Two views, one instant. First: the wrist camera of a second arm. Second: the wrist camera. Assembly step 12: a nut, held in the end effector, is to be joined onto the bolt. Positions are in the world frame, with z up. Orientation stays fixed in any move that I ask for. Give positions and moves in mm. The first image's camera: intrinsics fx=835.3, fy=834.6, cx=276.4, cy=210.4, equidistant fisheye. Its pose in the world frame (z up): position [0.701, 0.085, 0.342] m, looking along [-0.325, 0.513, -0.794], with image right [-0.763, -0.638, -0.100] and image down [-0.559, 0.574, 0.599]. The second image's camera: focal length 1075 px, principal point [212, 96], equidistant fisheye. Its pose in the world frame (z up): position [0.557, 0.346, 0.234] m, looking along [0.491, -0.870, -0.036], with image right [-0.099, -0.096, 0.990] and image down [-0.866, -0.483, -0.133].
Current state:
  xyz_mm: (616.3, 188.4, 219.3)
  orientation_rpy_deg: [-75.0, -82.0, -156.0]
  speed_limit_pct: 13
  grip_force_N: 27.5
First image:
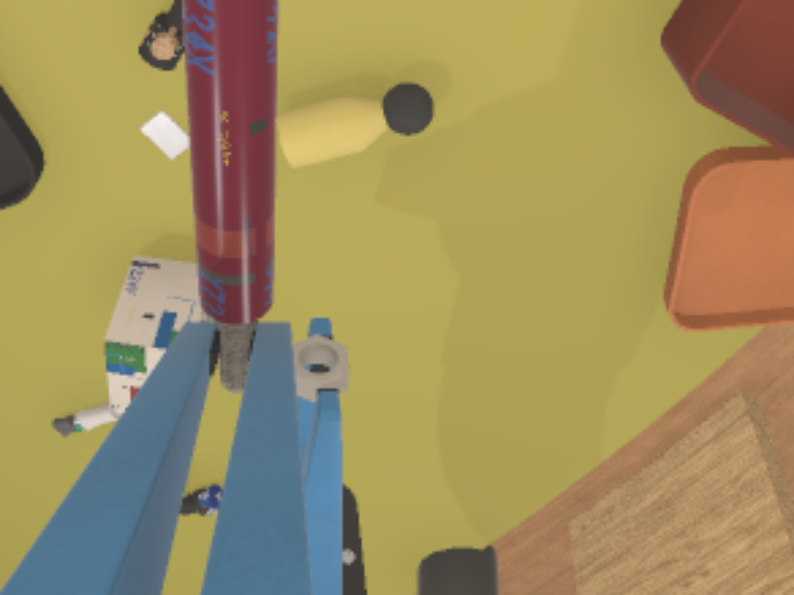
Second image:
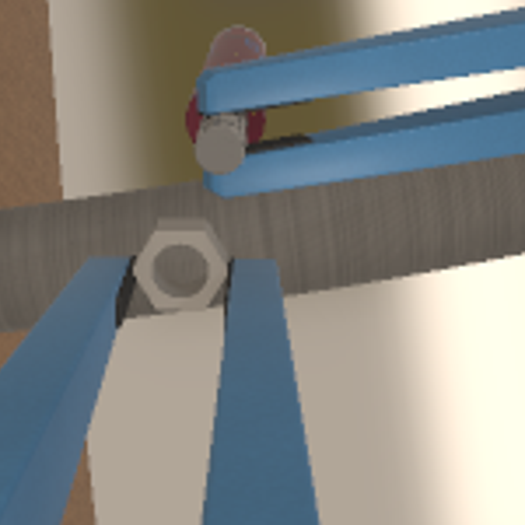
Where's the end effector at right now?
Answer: (616.3, 188.4, 219.3)
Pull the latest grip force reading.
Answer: 27.5 N
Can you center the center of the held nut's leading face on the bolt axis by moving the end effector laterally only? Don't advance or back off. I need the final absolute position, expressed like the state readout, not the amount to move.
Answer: (628.7, 198.8, 227.3)
